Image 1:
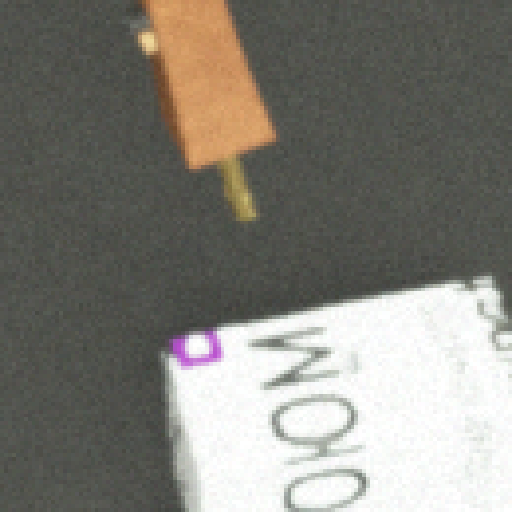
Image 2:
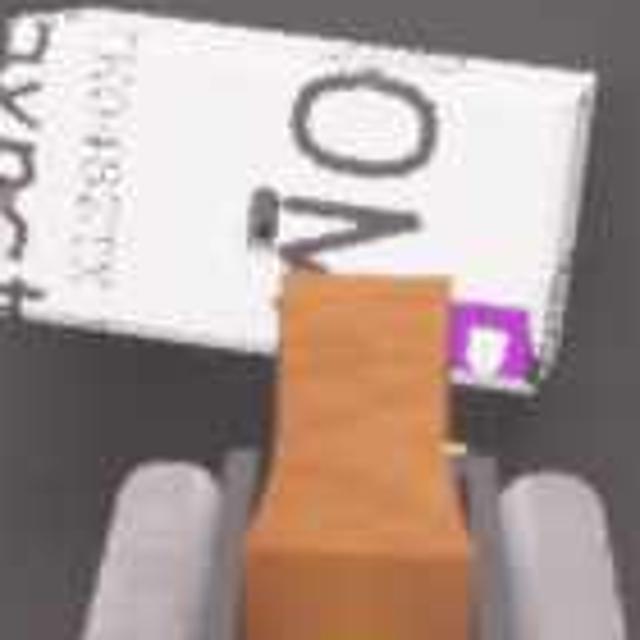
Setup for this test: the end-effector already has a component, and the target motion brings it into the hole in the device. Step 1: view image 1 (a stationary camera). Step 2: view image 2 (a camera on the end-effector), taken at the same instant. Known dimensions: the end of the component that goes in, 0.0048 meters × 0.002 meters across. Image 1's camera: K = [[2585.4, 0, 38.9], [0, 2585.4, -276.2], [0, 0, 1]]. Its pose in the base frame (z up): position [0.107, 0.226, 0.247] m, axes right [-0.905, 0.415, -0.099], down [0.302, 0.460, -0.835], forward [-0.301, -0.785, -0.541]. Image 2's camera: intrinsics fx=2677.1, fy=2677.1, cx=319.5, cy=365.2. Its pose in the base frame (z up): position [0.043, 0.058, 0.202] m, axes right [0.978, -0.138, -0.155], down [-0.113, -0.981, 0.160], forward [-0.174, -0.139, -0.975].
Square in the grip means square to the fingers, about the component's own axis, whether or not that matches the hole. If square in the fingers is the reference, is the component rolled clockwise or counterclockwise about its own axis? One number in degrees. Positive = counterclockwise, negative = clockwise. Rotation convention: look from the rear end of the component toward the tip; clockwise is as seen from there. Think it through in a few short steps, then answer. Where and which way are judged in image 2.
Across its tip, its midline runs from (348, 310) to (382, 311)
Square in the fingers, that would run from (348, 310) to (382, 311)
So it's rolled about 0°
Answer: 0
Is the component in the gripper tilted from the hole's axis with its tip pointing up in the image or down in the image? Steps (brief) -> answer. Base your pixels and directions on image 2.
Tip at (365, 311)
30 mm back along its center line: (359, 515)
If it were straight, that would be at (278, 399)
The difference has a component of 116.7 px down in the image
At about 20.59 px/mm, that's 116.7 / 20.59 = 5.7 mm
Its rear end leans asin(5.7 / 30) = 11° that way, so its tip points up in the image
Answer: up
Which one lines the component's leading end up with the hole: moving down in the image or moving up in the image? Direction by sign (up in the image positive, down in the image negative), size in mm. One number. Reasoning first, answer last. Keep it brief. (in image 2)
Tip at (365, 311), hole at (262, 222)
Gap along the axis ≈ 25.4 mm
Pushed straight in, it lands at (417, 258)
Its miss has a component of 33.1 px down in the image
Scale that way ≈ 14.65 px/mm
Offset = 33.1 / 14.65 = 2.3 mm
Answer: 2.3
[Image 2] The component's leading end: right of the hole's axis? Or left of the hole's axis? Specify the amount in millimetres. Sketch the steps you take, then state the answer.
Tip at (365, 311), hole at (262, 222)
Gap along the axis ≈ 25.4 mm
Pushed straight in, it lands at (417, 258)
Its miss has a component of 155.3 px right
Scale that way ≈ 14.57 px/mm
Offset = 155.3 / 14.57 = 10.7 mm
Answer: right, 10.7 mm
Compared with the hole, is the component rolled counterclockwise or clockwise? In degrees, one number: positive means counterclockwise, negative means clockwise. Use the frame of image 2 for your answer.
5
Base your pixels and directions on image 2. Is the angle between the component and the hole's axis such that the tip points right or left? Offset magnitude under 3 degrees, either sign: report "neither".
left
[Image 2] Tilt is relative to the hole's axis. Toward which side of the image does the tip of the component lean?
Left
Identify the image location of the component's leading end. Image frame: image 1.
(242, 208)
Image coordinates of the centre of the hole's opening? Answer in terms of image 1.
(349, 359)
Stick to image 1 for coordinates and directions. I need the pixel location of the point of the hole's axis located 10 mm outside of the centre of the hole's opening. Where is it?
(346, 297)
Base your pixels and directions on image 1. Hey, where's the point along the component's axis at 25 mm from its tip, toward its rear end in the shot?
(184, 17)
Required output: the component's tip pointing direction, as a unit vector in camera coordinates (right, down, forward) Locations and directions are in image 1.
[0.27, 0.88, 0.40]
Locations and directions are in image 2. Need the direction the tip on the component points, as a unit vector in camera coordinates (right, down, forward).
[0.03, -0.35, 0.94]
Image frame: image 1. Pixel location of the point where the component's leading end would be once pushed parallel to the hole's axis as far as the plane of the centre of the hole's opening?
(254, 372)
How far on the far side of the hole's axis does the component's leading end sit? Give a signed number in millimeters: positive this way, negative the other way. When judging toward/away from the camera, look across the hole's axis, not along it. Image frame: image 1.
-1.3
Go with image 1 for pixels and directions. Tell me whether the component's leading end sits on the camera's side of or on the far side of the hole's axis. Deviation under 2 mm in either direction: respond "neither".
neither
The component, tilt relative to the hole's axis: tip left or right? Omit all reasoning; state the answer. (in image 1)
right
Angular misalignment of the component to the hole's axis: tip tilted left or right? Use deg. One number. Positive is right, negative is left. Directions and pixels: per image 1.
10
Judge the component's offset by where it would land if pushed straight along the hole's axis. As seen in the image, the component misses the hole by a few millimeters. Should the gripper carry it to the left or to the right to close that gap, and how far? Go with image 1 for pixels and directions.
To the right, 10.8 mm
